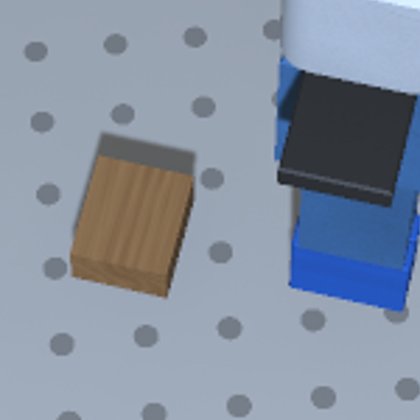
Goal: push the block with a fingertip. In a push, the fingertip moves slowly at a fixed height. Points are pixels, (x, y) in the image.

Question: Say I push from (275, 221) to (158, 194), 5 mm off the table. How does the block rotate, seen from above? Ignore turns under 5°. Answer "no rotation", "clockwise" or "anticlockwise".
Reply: anticlockwise
